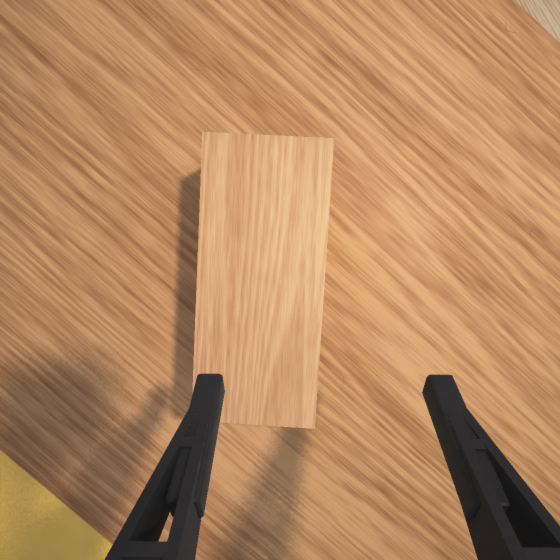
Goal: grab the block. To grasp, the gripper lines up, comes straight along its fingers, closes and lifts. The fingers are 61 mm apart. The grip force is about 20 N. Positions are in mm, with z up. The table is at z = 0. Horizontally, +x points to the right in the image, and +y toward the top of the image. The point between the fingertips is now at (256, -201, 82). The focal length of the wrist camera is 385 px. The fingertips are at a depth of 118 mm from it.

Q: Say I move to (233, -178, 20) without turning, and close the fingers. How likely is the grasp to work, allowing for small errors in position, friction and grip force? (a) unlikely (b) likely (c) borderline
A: b

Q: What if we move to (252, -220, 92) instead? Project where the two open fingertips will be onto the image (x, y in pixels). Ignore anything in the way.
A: (204, 461) and (420, 463)

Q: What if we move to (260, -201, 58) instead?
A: (247, 360) and (414, 361)

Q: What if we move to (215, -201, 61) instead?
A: (121, 361) and (289, 362)
